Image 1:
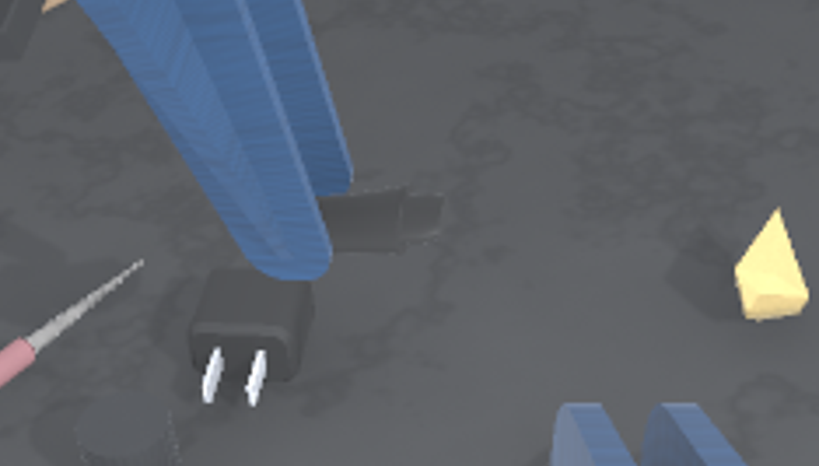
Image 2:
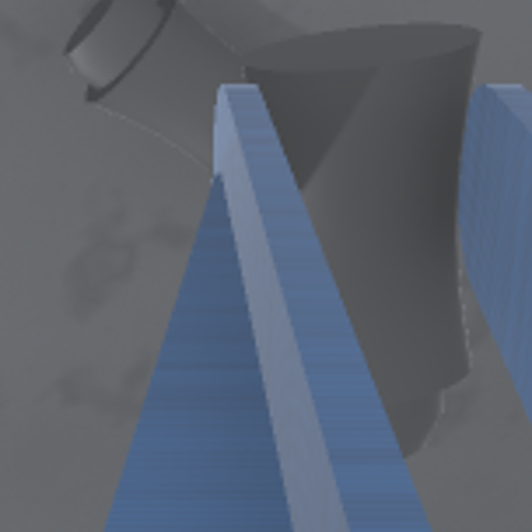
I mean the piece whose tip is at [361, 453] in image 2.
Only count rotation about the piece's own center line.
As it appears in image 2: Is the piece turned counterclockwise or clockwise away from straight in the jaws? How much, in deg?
Counterclockwise, 13°
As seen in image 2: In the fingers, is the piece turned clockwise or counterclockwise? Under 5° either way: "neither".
Counterclockwise
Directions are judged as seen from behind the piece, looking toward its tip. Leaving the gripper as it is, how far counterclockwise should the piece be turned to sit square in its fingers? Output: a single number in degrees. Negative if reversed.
-13
